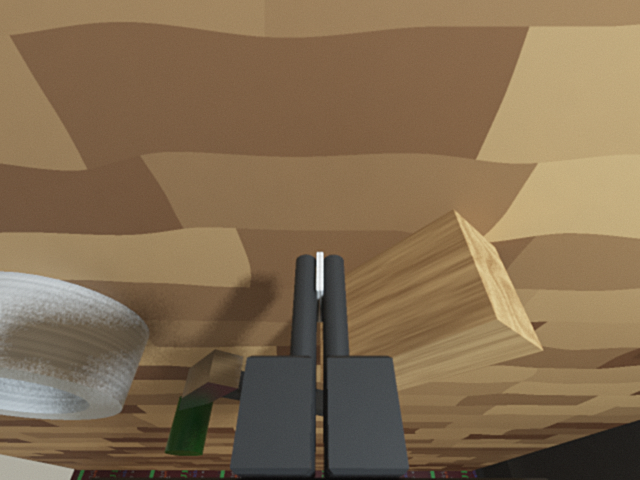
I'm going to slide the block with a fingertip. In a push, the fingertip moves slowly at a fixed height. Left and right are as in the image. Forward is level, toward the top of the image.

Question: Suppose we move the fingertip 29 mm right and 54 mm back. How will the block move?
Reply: It slides, and turns counterclockwise by about 40° (seen from above).
